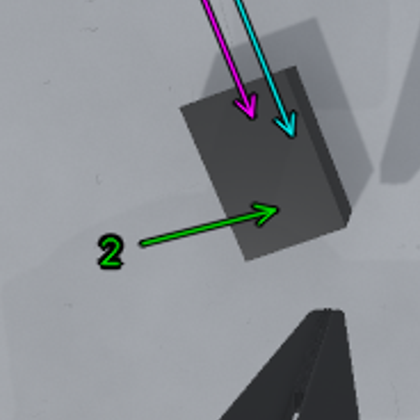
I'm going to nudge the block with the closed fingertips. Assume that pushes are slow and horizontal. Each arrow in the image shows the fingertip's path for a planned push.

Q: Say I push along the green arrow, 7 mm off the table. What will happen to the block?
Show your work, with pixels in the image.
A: The push goes from (142, 243) to (274, 210).
In the image, it goes mostly right.
The center of mass is at (271, 162).
The push's line passes below the center of mass.
Pushing right, below the center of mass, turns it counterclockwise.
Answer: It slides, and turns counterclockwise by about 25° (seen from above).
